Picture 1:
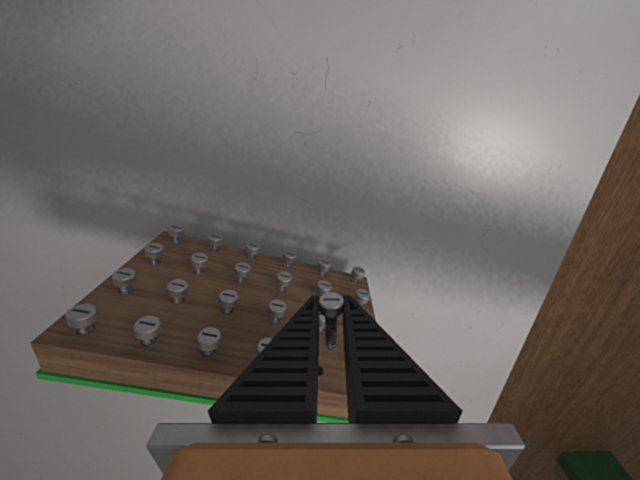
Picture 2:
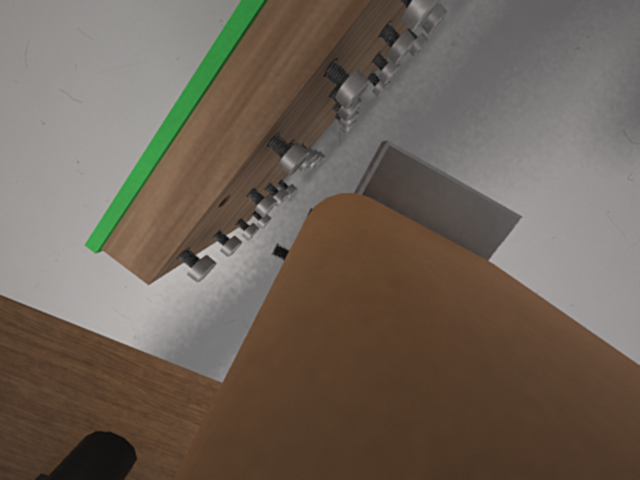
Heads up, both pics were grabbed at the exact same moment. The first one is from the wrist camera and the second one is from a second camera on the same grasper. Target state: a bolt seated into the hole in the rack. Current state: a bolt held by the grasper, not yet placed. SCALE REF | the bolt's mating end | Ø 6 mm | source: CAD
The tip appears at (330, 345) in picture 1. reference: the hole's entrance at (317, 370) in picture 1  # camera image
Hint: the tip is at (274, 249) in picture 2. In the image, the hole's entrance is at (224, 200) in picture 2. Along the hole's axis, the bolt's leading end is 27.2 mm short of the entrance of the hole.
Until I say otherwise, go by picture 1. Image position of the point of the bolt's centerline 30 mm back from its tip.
(331, 300)
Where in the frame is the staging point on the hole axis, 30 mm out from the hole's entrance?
(332, 335)
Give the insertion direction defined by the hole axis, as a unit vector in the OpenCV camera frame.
[-0.27, 0.84, 0.47]
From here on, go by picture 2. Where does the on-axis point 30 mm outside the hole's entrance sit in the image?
(281, 250)
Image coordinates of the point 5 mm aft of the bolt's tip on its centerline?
(285, 254)
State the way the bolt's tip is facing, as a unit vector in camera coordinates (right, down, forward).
[-0.89, -0.45, -0.11]
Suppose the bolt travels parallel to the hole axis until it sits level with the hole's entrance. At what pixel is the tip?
(220, 202)
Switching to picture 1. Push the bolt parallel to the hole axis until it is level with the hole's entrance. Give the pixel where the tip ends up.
(317, 377)
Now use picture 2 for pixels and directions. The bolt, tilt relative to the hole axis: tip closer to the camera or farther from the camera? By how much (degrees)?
Farther, 4.8°
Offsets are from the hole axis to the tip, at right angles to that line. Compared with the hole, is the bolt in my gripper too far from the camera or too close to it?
It's too close to the camera.
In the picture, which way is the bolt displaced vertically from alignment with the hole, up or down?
Down
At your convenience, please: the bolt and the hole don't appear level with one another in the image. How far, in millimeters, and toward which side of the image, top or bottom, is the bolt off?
Toward the bottom, 1.6 mm
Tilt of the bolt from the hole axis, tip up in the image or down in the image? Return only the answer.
Down
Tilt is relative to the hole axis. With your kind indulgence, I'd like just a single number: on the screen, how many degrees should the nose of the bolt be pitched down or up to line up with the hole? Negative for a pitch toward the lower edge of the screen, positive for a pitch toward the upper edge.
+14.8°
